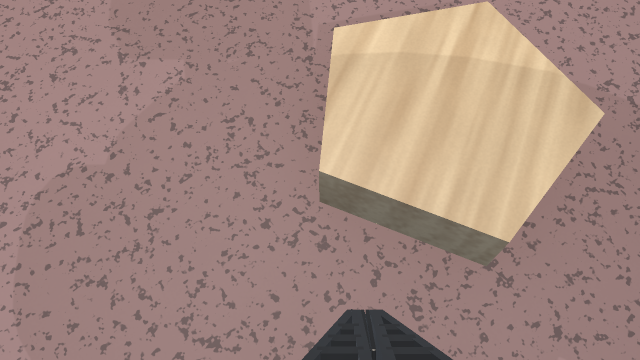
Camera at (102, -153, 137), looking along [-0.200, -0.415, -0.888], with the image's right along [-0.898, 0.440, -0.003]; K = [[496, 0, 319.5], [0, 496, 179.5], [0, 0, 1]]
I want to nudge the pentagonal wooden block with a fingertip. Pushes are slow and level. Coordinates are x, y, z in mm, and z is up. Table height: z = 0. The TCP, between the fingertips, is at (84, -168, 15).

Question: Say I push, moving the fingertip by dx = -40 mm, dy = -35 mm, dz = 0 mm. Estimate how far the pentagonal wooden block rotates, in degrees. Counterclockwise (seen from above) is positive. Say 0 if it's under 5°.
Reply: 0

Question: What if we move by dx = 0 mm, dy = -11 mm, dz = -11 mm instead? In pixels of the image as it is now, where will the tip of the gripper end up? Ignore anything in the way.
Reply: (340, 305)
